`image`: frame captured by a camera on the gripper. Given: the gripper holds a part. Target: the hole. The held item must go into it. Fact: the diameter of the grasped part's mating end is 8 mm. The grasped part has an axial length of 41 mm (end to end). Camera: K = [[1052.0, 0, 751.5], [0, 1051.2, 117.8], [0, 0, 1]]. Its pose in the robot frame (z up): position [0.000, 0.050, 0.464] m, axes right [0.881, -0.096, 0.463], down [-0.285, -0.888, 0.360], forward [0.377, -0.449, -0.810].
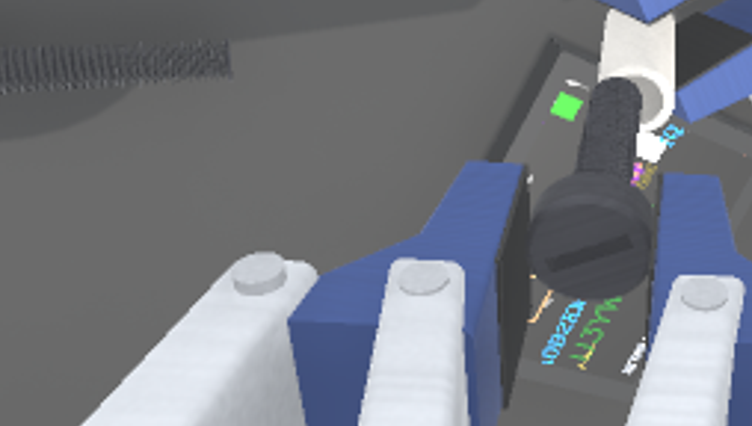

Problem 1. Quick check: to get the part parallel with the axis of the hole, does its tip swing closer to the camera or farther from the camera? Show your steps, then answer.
Tip at (617, 99)
30 mm back along its center line: (598, 204)
If it were straight, that would be at (605, 217)
The difference has a component of 12.3 px closer to the camera
At about 6.4 px/mm, that's 12.3 / 6.4 = 1.9 mm
Its rear end leans asin(1.9 / 30) = 4° that way, so its tip points farther from the camera
Answer: closer
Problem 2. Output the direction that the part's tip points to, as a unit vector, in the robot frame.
[0.44, 0.01, -0.90]
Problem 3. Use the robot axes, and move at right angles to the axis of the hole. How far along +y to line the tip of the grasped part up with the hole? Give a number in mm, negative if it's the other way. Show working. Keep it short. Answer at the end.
Move right ≈ 2.7 mm, along [0.89, -0.22, 0.39]
Move farther from the camera ≈ 0.2 mm, along [-0.17, -0.97, -0.17]
y: 2.7 × -0.22 + 0.2 × -0.97 = -0.8 mm
Answer: -0.8
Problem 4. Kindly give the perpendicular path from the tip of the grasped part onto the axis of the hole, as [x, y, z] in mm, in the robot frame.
[2.4, -0.8, 1.0]
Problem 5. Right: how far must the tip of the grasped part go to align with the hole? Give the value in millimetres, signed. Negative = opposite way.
2.7
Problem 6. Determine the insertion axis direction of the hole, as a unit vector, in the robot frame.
[0.42, 0.08, -0.90]
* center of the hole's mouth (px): (635, 100)
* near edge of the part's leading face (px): (618, 76)
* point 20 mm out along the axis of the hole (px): (629, 174)
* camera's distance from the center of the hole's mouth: 16.1 cm
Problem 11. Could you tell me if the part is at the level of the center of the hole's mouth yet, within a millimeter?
yes
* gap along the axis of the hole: 0.4 mm
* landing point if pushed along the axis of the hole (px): (617, 97)
